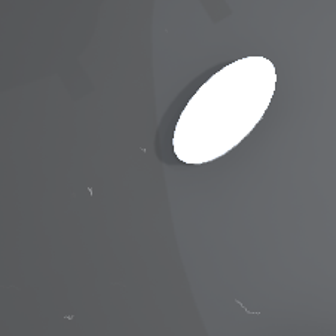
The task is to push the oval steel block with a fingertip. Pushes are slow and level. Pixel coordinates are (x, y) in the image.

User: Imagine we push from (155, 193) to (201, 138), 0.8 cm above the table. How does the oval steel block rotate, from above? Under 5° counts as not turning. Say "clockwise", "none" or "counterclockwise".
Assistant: none
